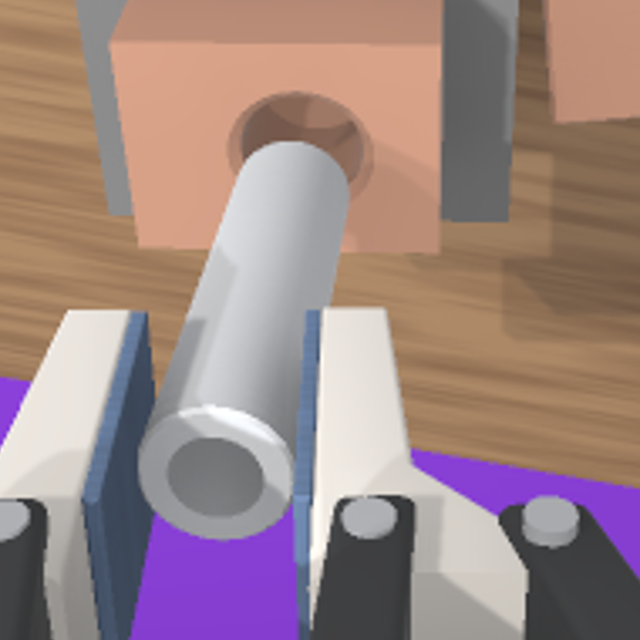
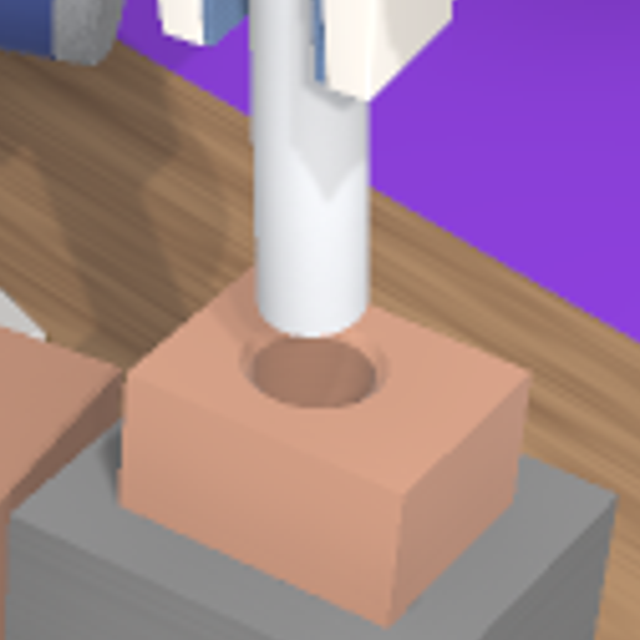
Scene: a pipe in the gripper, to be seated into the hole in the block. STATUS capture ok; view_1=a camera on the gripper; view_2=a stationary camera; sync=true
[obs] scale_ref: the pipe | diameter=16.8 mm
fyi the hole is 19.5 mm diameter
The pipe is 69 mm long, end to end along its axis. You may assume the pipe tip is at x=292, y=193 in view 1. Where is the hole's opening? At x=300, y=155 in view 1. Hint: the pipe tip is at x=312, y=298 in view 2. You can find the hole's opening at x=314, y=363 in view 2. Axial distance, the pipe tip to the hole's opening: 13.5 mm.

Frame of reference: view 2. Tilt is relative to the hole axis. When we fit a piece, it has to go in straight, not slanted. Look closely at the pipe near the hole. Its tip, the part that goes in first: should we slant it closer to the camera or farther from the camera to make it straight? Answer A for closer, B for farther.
A
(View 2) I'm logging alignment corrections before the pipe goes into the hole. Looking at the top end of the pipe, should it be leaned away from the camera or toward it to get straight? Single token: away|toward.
away
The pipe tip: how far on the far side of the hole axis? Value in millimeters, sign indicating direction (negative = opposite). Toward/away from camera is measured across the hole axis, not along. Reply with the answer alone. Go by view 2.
-1.7
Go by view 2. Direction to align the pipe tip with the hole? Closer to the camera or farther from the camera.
Farther
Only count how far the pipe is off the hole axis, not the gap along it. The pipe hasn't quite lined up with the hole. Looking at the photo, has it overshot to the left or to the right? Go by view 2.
It has overshot to the left.
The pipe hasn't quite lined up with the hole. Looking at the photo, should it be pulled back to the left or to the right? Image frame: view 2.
It should be pulled back to the right.
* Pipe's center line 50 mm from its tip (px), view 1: x=242, y=379
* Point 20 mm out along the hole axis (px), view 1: x=286, y=231
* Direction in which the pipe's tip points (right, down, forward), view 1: [0.06, -0.43, 0.90]
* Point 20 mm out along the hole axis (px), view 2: x=324, y=258
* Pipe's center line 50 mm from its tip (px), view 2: x=309, y=44
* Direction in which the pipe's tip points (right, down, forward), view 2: [0.06, 0.67, 0.74]
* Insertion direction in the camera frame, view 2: [-0.03, 0.77, 0.64]
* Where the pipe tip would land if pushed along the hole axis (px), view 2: x=305, y=369
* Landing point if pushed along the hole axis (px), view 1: x=302, y=144
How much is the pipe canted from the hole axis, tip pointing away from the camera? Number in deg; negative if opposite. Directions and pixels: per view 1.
9
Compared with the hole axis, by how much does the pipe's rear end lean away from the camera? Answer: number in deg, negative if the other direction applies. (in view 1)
-9
